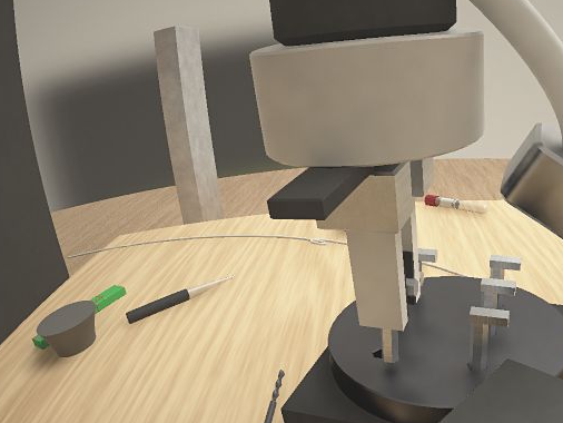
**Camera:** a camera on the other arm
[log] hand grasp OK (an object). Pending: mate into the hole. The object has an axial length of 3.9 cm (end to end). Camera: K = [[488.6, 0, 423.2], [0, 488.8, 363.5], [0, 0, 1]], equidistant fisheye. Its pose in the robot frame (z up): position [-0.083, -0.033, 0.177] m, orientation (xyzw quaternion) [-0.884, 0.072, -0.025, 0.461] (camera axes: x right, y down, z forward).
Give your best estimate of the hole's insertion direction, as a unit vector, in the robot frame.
[0.00, 0.00, -1.00]

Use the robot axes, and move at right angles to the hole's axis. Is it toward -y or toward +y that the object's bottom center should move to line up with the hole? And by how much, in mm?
+y, 11.1 mm

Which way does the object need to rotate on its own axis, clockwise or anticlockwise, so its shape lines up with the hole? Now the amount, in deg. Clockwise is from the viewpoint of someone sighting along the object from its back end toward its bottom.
Hard to tell from this view: somewhere between 18 deg clockwise and 11 deg anticlockwise. I'd look again from closer, or from another side.

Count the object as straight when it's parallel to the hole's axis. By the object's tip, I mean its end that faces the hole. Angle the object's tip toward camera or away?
away

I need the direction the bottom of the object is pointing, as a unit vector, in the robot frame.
[-0.04, -0.12, -0.99]

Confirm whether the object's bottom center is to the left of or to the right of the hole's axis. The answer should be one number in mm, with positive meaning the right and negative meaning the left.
+3.8

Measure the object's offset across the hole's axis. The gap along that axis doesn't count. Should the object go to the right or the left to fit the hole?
It should go to the left.

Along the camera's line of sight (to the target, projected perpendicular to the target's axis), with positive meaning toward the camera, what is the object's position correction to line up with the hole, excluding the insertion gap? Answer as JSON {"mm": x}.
{"mm": -11.0}

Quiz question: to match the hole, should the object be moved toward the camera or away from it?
Away from it

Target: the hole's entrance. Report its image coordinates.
[381, 352]

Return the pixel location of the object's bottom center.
[390, 360]

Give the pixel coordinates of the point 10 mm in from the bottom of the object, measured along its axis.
[389, 339]

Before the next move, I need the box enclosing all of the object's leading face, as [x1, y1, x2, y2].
[383, 356, 397, 363]

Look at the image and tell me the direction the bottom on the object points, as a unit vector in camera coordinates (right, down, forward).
[0.00, 0.88, 0.47]

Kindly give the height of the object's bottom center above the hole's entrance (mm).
3.1 mm

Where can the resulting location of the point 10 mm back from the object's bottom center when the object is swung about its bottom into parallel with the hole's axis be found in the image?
[389, 341]

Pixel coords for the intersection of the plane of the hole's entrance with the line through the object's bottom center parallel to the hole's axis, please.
[390, 365]
